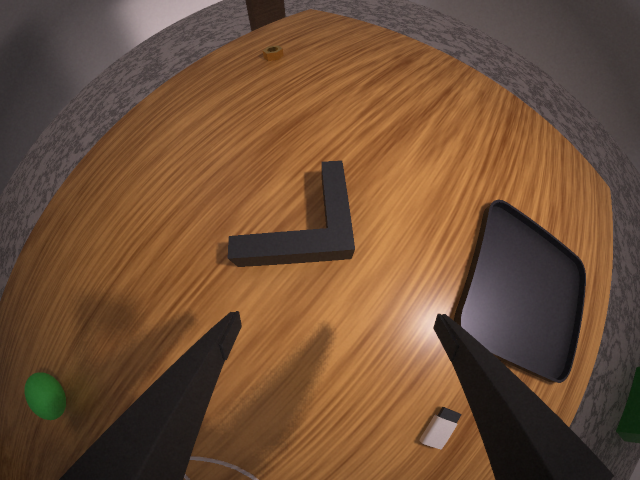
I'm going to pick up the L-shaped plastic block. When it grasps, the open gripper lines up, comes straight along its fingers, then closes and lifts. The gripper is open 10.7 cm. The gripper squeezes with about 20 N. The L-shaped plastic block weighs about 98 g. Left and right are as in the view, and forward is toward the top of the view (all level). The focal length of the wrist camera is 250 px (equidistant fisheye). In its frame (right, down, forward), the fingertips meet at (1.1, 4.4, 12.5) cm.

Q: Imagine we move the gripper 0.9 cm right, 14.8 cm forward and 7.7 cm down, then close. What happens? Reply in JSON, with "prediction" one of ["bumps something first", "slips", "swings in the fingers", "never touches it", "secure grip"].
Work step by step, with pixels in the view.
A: Open fingertips: (288, 173) and (390, 176)
Their height above the table: 1.5 cm
Way in: clear.
The fingers overlap it by 2.3 cm from their tips.
Width at the pads: 2.0 cm
Once gripped, the pads press on it head-on.
Weight: about 98 g
Center of mass: (309, 227)
The pads can hold that.
Answer: {"prediction": "secure grip"}
